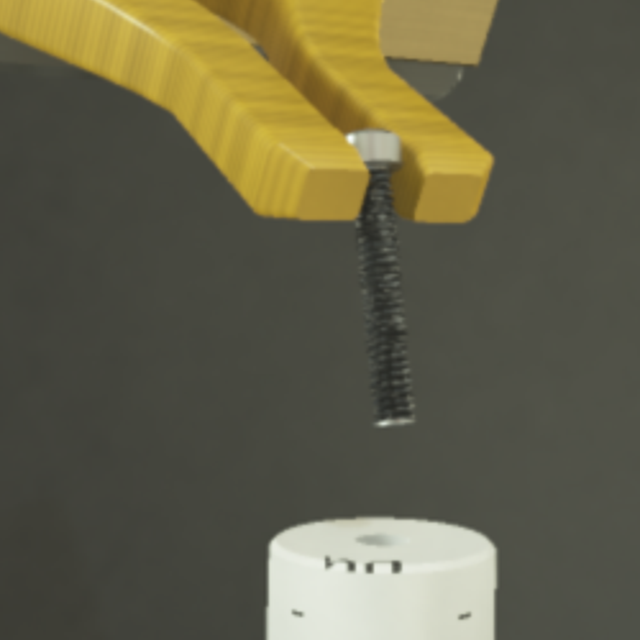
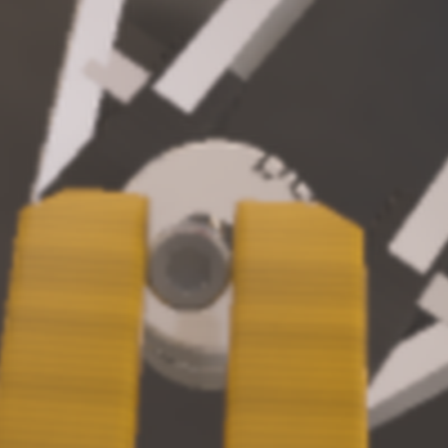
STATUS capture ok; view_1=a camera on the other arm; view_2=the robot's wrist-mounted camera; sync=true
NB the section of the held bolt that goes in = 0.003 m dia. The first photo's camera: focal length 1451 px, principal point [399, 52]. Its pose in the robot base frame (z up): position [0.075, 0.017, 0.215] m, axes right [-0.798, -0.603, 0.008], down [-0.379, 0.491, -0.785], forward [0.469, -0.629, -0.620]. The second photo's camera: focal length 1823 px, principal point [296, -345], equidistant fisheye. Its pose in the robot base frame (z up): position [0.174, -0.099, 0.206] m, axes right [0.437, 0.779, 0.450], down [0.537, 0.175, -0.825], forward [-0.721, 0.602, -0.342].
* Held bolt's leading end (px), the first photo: [395, 425]
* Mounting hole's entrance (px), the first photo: [382, 540]
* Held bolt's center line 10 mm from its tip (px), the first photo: [380, 276]
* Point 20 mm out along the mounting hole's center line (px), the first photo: [388, 229]
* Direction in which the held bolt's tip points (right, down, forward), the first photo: [0.10, 0.94, -0.34]
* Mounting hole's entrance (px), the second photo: [216, 245]
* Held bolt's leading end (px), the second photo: [200, 234]
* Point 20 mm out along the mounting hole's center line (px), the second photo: [221, 192]
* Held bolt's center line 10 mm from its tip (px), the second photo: [194, 250]
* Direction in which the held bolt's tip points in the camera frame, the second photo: [-0.02, 0.22, 0.97]
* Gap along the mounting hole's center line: 7 mm
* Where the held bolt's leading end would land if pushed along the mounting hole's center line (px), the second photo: [199, 251]
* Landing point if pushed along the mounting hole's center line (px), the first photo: [393, 537]
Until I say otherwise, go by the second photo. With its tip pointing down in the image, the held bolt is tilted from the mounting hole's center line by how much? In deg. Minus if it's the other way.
-14
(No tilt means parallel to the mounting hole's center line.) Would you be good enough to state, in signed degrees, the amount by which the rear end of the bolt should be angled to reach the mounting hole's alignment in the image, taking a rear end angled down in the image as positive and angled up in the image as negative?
-14°
